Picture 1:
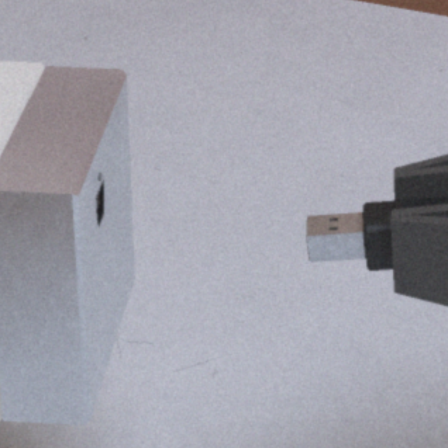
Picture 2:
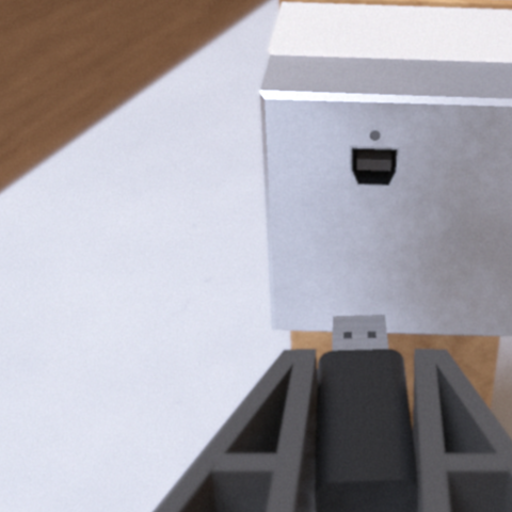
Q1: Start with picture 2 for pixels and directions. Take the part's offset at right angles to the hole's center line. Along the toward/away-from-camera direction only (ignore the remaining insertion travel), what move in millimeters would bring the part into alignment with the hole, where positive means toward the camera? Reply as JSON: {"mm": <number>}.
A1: {"mm": 5}

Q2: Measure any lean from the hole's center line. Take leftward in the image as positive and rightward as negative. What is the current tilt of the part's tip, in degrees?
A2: 3°

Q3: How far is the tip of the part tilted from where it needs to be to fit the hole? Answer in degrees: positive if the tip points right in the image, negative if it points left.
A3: -3°

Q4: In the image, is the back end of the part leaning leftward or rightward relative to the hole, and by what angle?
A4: Rightward, 3°

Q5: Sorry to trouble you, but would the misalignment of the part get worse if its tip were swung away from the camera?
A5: Yes

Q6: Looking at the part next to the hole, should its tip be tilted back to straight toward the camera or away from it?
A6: Its tip should be tilted back toward the camera.

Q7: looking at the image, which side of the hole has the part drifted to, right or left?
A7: left

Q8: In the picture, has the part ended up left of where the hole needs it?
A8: Yes

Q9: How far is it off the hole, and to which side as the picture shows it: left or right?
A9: 2 mm to the left
